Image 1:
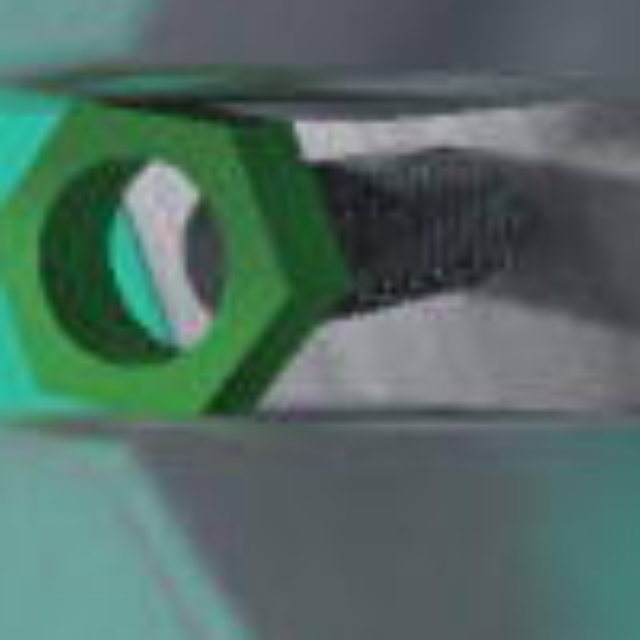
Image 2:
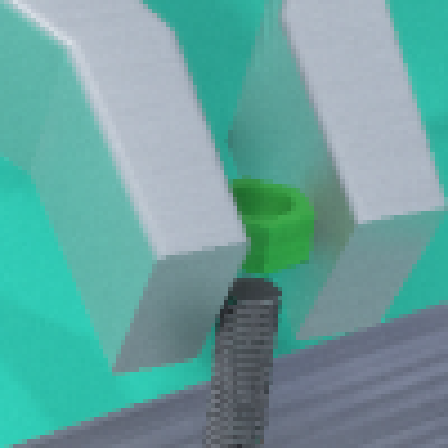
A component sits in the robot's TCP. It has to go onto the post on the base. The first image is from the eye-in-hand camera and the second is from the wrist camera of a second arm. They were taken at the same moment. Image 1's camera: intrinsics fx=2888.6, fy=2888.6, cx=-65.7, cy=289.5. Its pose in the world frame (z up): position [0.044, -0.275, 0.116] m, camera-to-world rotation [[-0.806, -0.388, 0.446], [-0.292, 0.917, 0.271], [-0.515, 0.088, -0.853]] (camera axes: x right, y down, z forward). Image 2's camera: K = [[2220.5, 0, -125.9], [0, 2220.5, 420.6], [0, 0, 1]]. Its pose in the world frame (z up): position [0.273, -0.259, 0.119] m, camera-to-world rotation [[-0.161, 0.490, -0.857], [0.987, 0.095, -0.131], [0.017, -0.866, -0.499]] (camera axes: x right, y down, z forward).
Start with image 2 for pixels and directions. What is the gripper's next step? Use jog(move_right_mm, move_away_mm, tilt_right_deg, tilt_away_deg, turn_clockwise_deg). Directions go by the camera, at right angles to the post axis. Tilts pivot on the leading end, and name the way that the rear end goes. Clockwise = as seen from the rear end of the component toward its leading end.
jog(0.3, 0.2, 0, 1, 0)
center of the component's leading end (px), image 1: [201, 251]
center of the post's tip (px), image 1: [254, 253]
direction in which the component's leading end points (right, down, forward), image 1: [0.52, -0.08, 0.85]
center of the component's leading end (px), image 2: [251, 250]
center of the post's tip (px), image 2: [251, 288]
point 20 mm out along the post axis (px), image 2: [273, 91]
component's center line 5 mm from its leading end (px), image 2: [257, 202]
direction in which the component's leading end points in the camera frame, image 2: [-0.02, 0.86, 0.51]
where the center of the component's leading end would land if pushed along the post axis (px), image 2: [247, 289]
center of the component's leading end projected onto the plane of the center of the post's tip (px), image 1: [253, 242]
